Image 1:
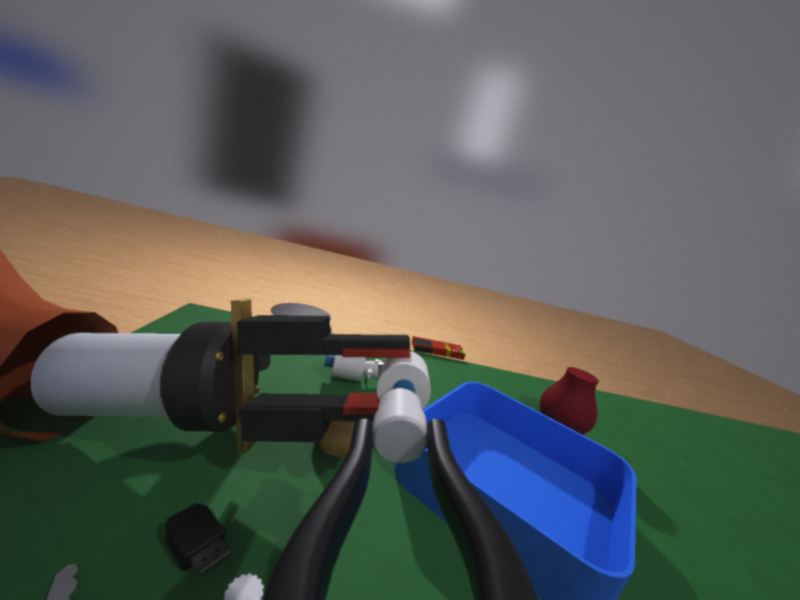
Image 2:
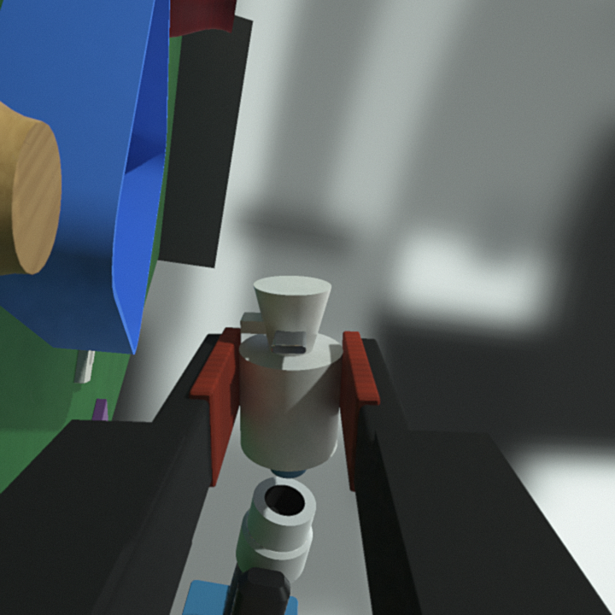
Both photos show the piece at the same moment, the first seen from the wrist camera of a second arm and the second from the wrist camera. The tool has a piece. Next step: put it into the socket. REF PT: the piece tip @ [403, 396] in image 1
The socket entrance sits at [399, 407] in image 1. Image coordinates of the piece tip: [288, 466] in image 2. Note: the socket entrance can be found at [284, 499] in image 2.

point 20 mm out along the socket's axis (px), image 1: [399, 385]
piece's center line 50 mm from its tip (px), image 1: [404, 368]
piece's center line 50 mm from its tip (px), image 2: [292, 309]
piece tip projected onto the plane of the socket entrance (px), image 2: [281, 494]
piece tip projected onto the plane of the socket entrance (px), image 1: [403, 409]
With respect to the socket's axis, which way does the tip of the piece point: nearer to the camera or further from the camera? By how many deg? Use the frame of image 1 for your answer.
nearer, 11°
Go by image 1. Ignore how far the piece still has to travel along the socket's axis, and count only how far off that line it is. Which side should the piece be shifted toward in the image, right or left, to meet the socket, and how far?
Left, 1.8 mm
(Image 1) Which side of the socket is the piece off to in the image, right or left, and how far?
Right, 1.8 mm
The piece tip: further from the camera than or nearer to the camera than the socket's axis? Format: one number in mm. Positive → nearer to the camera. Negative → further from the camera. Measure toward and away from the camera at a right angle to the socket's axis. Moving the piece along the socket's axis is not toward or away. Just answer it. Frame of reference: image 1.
-1.3
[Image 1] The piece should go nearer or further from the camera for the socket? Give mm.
Nearer, 1.3 mm.
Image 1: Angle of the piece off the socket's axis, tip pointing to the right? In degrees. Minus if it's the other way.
-1
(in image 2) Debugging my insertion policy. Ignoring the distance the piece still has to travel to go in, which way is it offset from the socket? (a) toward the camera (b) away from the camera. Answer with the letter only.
b
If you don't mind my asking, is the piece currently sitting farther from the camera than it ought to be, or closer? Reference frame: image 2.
farther
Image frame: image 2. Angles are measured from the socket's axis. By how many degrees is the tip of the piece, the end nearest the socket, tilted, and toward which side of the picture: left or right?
11° to the right
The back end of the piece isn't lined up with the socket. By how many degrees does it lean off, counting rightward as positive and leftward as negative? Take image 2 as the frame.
-11°
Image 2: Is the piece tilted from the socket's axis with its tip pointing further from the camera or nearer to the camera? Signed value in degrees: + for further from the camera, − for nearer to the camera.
0
